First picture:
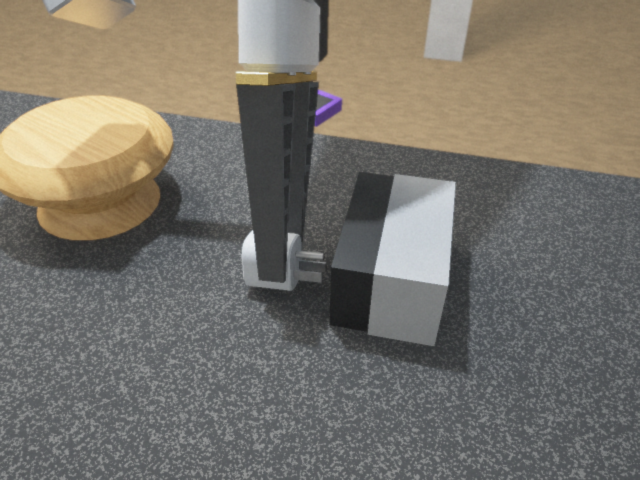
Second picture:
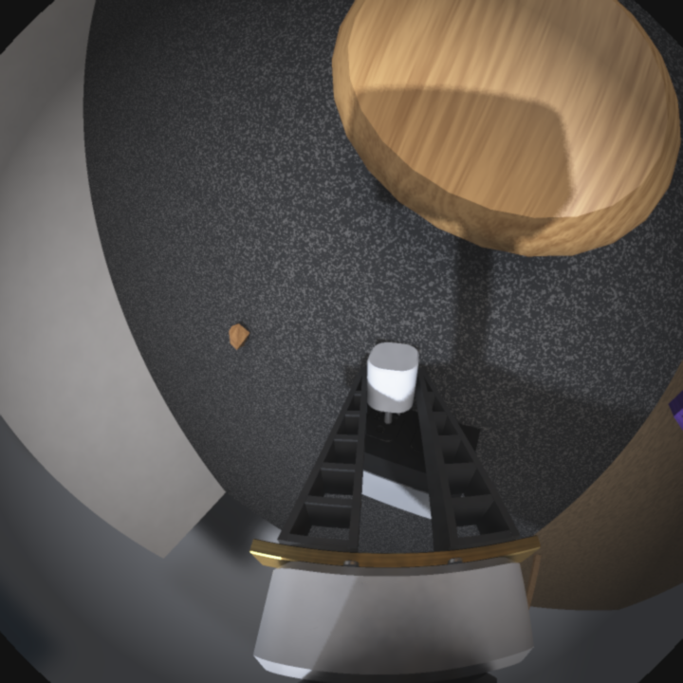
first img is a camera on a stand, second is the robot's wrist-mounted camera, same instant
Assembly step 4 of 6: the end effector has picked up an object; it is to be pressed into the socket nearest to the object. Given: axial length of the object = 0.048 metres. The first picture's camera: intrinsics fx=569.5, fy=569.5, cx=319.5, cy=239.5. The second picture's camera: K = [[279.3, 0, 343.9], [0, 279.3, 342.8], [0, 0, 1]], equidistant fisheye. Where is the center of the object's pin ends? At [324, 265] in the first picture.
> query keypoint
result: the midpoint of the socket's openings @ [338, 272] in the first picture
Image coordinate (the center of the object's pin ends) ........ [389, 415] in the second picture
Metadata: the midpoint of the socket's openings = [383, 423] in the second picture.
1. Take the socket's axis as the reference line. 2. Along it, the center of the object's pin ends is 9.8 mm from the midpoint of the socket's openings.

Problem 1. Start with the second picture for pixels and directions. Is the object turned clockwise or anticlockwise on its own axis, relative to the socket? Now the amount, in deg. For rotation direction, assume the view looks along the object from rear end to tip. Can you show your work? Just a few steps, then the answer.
Across its tip, its midline runs from [379, 414] to [399, 417]
Matched to the socket, that would run from [379, 412] to [398, 418]
So it's rolled about 13° anticlockwise
Answer: 13° anticlockwise
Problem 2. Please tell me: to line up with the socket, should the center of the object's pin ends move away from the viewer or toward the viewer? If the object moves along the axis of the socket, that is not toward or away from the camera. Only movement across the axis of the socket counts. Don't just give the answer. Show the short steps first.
The second picture: tip at [389, 415], socket at [383, 423]
The first picture: tip at [324, 265], socket at [338, 272]
Let g be the gap along the axis, d the offset away from the second picture's camera, and s the offset to the right in the second picture
s ≈ 3.9 mm
In the second picture it looks 5.3 mm out along the axis: 0.66 g + 0.75 d - 0.01 s = 5.3
In the first picture it looks 9.4 mm out along the axis: 0.99 g - 0.05 d - 0.1 s = 9.4
Solving: g = 9.8 mm, d = -1.5 mm
Answer: Away
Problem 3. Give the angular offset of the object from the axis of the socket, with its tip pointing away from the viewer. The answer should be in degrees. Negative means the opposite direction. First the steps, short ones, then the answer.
Tip at [389, 415]
30 mm back along its center line: [392, 380]
If it were straight, that would be at [390, 382]
The difference has a component of 2.2 px away from the viewer
At about 1.05 px/mm, that's 2.2 / 1.05 = 2.1 mm
Its rear end leans asin(2.1 / 30) = 4° that way, so its tip points toward the viewer
Answer: -4
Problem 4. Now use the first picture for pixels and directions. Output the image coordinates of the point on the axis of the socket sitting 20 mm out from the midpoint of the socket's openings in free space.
[306, 267]
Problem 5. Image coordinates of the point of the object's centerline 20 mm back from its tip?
[292, 262]
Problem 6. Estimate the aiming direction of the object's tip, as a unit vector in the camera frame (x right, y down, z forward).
[0.97, 0.09, -0.20]
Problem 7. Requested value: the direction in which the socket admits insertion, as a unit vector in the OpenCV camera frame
[0.98, 0.15, -0.15]
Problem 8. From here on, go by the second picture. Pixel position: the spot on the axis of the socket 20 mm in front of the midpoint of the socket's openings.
[384, 403]
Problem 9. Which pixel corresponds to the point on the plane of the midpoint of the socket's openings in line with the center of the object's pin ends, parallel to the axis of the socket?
[388, 425]
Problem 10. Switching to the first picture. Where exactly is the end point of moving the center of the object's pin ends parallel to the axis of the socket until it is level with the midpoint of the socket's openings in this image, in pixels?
[339, 267]
